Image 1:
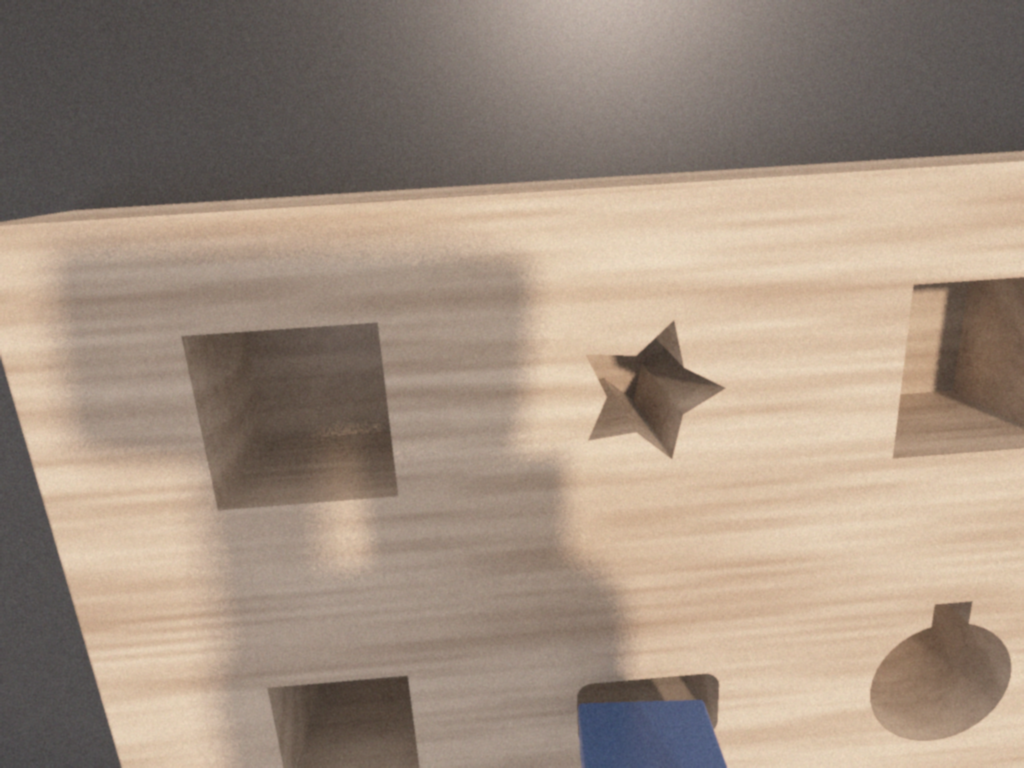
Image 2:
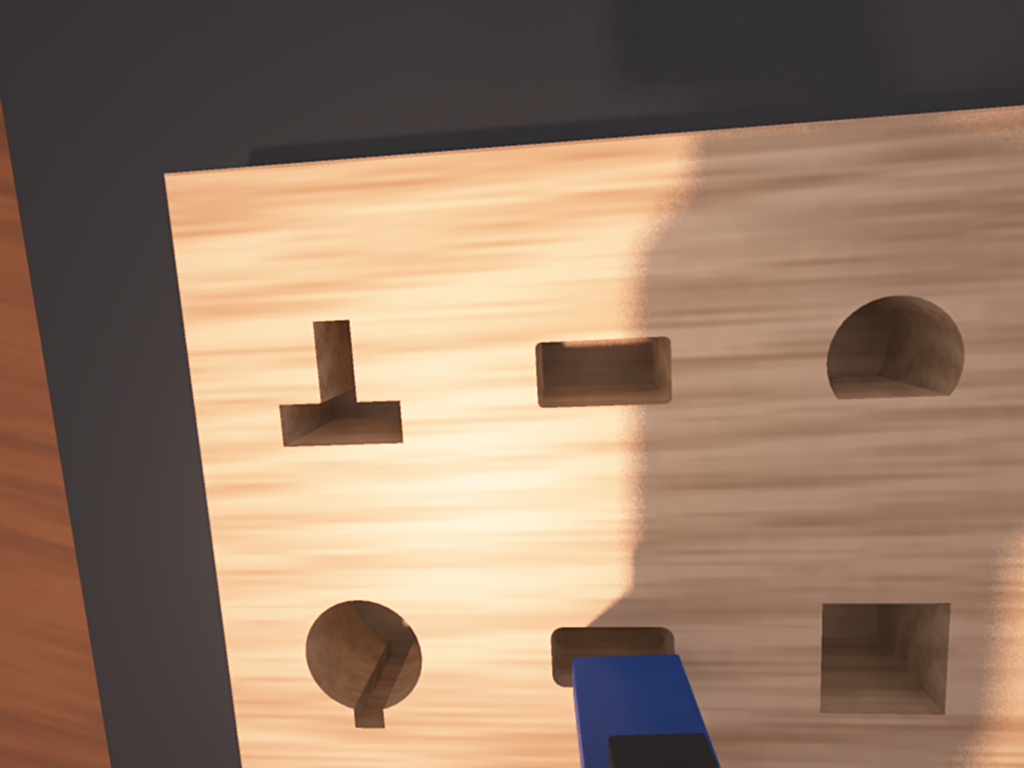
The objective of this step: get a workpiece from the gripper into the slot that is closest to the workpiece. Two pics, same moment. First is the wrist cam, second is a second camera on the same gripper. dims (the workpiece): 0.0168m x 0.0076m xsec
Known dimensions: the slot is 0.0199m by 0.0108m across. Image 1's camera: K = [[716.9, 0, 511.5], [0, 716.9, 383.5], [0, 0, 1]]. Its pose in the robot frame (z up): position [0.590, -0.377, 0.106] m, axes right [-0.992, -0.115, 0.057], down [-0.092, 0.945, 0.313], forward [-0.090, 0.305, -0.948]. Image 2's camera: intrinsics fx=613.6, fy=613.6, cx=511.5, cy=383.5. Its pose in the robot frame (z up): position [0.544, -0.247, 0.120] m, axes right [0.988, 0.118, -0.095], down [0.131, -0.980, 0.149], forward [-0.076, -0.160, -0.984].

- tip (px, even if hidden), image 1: (640, 722)
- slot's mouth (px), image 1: (648, 709)
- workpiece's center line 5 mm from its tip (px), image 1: (646, 749)
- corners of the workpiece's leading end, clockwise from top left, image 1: (582, 704), (697, 700), (697, 740), (584, 743)
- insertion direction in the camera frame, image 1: [-0.06, -0.31, 0.95]
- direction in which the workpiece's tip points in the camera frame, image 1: [0.02, -0.23, 0.97]
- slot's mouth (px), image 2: (612, 657)
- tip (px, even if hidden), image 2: (625, 673)
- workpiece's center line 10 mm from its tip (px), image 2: (636, 722)
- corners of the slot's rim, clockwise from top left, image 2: (549, 626), (674, 627), (675, 688), (552, 687)
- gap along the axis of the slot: 3.0 mm
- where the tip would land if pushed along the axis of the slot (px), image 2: (623, 662)
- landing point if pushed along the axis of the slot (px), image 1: (635, 706)
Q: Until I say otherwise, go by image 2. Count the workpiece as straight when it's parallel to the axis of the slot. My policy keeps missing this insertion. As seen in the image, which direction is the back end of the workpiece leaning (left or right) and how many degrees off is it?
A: Right, 4 degrees
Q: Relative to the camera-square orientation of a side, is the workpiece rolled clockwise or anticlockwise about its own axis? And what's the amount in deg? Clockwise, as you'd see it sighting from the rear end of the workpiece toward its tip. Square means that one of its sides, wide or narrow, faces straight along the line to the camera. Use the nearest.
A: 11 degrees clockwise
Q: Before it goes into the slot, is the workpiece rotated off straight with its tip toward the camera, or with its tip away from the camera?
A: It's rotated with its tip toward the camera.
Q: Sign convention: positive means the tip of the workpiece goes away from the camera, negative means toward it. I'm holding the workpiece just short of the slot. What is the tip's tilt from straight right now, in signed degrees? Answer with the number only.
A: -5
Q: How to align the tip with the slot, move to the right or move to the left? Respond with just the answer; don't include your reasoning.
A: left
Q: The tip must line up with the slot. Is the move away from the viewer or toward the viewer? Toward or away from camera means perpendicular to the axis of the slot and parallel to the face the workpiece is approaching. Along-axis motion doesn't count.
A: toward
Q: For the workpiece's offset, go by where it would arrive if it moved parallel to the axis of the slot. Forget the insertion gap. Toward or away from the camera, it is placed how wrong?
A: Too far away from the camera
